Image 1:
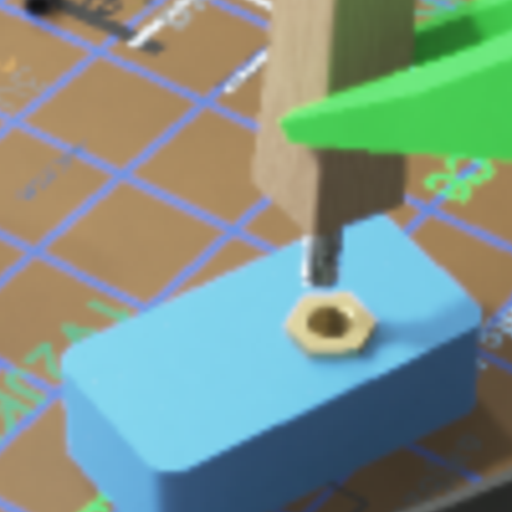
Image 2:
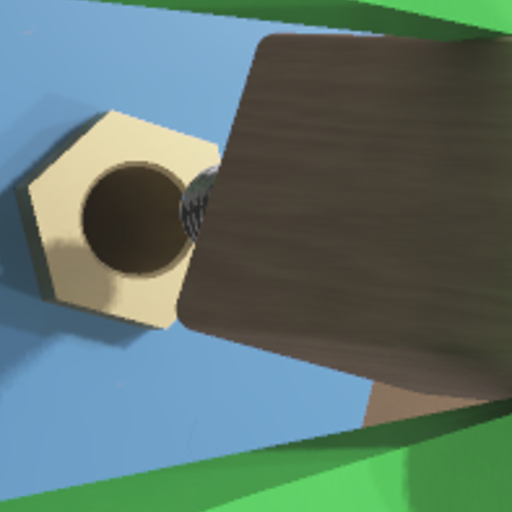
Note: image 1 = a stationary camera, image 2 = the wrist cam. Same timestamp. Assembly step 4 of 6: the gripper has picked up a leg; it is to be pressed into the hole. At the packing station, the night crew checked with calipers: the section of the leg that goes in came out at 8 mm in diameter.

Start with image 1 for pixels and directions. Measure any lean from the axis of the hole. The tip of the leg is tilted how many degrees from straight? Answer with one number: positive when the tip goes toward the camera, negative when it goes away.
+4°
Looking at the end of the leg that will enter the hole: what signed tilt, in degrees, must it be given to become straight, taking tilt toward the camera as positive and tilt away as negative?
-4°
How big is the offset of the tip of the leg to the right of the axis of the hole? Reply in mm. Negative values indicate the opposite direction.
-2.2
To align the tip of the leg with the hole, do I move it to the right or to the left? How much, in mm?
2.2 mm right
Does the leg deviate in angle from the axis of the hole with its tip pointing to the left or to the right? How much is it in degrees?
3° left
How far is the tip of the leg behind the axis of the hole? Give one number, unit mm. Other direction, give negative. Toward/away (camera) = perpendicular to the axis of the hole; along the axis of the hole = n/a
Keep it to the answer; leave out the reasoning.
1.5
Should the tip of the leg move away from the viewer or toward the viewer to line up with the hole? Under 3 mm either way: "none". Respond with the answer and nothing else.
none
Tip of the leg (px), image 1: (320, 279)
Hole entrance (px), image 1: (330, 321)
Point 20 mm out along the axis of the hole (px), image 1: (332, 251)
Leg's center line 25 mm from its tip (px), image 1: (329, 183)
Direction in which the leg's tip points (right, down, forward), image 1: [-0.06, 0.72, 0.69]
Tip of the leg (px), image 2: (223, 209)
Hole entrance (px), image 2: (139, 220)
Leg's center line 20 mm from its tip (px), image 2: (336, 217)
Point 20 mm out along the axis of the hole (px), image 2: (241, 204)
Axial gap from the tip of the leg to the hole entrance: 10.8 mm
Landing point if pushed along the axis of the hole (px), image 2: (169, 217)
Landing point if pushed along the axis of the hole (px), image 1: (320, 316)
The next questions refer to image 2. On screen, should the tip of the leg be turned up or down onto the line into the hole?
down
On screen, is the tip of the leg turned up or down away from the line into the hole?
up
